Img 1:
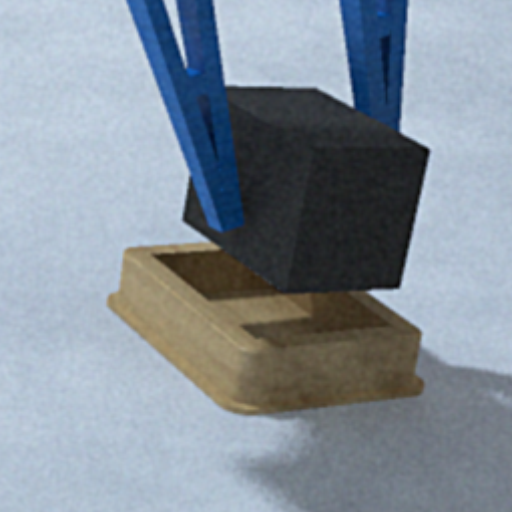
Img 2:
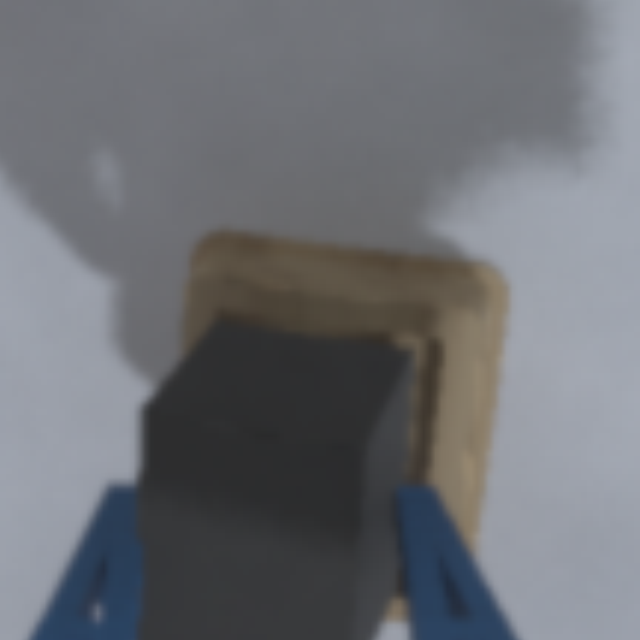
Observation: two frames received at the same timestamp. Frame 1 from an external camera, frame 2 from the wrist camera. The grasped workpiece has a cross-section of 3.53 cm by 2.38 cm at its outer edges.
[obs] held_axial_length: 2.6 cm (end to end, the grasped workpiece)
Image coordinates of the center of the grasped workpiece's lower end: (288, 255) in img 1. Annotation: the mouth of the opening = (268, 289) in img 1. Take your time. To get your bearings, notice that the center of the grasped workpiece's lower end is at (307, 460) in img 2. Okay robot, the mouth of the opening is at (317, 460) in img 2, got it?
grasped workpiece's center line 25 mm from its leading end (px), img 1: (314, 118)
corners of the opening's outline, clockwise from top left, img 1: (150, 254), (280, 245), (393, 326), (255, 339)
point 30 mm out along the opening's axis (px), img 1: (292, 129)
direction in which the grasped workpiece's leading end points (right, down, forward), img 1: [-0.16, 0.91, 0.38]
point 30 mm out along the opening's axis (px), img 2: (259, 586)
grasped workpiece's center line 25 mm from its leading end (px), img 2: (245, 566)
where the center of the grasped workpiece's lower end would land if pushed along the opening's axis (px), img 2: (322, 429)
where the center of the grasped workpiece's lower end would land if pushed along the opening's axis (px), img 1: (281, 299)
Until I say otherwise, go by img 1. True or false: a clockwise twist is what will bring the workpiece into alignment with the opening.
True
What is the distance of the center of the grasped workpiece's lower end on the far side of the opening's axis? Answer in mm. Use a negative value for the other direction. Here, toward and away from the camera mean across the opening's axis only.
-4.2
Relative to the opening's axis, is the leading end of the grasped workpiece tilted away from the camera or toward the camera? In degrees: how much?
toward, 2°
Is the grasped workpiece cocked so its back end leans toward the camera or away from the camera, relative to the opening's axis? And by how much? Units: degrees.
away, 2°
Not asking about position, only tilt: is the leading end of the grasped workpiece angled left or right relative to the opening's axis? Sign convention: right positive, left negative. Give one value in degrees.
-2
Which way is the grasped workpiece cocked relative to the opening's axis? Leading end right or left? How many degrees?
left, 2°
